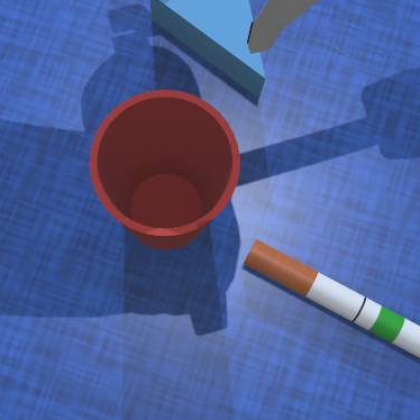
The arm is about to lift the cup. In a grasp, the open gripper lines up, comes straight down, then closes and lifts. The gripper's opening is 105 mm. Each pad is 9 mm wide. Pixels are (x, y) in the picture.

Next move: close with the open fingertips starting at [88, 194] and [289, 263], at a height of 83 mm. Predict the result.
It slips out as the fingers close.
